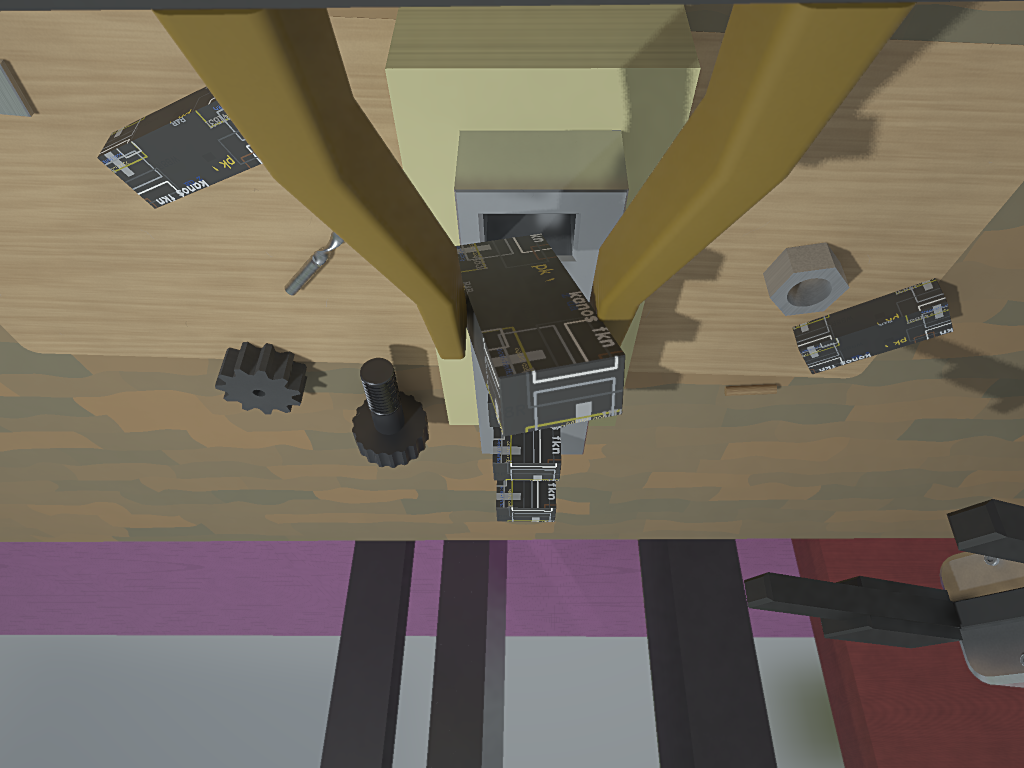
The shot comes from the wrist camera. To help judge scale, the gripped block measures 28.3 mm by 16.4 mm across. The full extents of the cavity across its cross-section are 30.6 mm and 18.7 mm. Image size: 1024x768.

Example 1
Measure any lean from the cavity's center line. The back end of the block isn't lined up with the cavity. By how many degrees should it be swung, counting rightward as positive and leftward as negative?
-13°
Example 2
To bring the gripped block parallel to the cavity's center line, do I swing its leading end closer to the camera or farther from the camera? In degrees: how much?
21° closer
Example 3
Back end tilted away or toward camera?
toward
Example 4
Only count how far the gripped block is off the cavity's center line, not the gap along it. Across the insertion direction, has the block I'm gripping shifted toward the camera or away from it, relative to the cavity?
It has shifted toward the camera.
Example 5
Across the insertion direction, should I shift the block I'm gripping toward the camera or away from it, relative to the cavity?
I should shift it away from the camera.
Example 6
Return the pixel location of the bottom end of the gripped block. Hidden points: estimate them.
(497,264)
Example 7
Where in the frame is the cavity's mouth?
(529,238)
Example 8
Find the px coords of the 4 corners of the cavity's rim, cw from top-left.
(482,216), (576,217), (572,258), (485,258)
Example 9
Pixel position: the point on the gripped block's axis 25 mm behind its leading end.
(515,301)
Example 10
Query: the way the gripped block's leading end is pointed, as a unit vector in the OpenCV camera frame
[-0.22, -0.56, 0.80]
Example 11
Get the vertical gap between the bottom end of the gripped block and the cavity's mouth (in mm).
20.9
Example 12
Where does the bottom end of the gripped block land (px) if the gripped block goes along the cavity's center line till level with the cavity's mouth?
(499,218)
